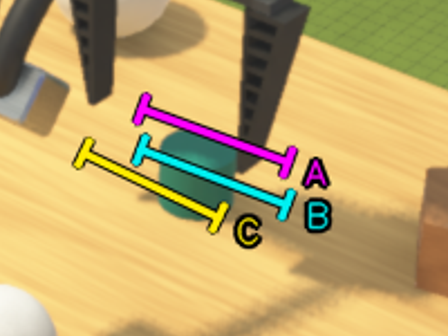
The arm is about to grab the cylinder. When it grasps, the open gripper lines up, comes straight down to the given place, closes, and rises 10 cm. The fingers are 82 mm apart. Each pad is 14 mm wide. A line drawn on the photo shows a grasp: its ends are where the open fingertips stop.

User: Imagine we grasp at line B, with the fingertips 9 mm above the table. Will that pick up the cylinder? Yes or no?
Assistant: Yes
